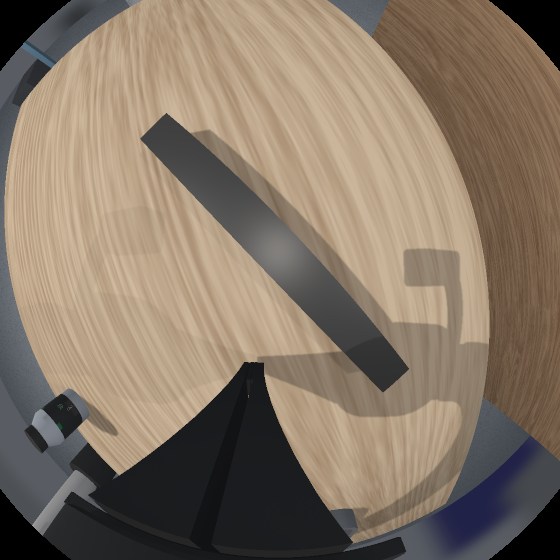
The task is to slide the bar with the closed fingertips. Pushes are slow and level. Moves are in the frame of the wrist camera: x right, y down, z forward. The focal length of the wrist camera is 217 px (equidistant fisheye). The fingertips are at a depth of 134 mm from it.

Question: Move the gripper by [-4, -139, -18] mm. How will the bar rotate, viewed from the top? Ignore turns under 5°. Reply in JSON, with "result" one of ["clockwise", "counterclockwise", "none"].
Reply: {"result": "clockwise"}

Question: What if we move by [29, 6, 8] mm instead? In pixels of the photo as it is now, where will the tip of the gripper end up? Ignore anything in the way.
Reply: [297, 371]
